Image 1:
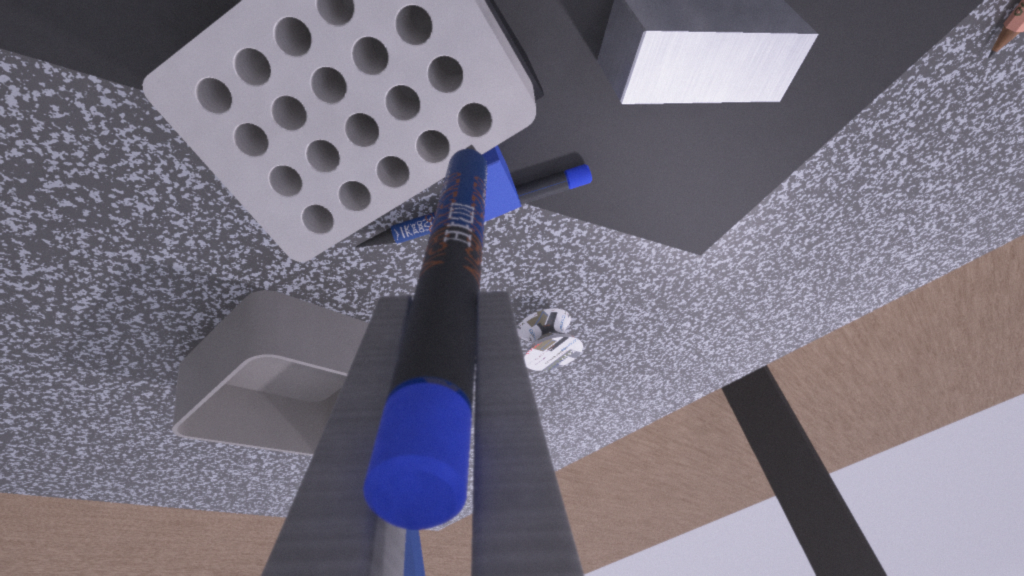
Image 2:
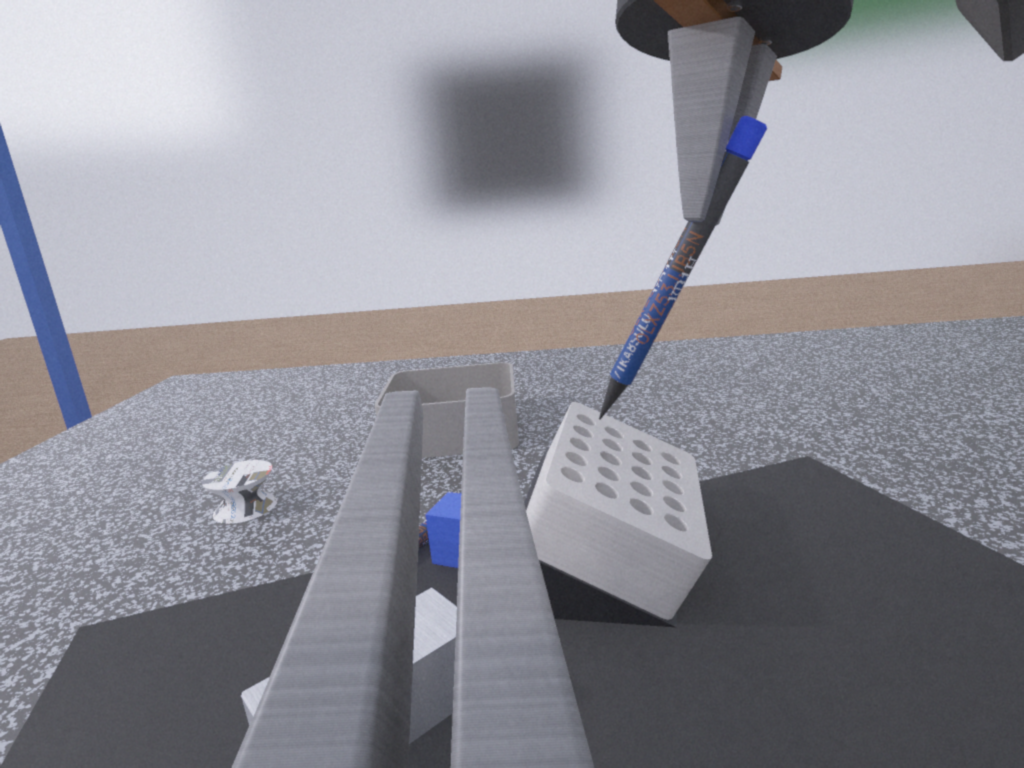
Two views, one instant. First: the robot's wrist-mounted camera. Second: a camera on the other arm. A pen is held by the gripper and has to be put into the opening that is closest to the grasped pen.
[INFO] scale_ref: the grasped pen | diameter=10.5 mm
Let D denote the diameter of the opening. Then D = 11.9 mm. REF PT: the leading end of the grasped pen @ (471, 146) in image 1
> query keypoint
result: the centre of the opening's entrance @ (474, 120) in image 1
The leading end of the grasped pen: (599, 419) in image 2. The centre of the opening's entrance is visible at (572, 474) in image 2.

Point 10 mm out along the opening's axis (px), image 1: (472, 128)
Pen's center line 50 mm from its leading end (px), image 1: (462, 205)
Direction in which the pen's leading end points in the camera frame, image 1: [-0.02, -0.48, 0.88]
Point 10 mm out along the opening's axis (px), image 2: (581, 457)
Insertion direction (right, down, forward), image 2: [-0.37, 0.85, 0.37]
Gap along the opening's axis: 31 mm
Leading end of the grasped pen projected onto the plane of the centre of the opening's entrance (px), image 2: (571, 474)
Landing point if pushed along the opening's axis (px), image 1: (476, 120)

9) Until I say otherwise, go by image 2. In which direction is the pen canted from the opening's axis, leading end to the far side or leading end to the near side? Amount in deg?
Far side, 1°

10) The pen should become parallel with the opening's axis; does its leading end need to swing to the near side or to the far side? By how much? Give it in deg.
Near side, 1°

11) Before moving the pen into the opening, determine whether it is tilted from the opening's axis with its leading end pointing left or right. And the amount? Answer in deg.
Left, 1°

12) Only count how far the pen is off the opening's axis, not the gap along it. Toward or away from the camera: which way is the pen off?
Toward the camera
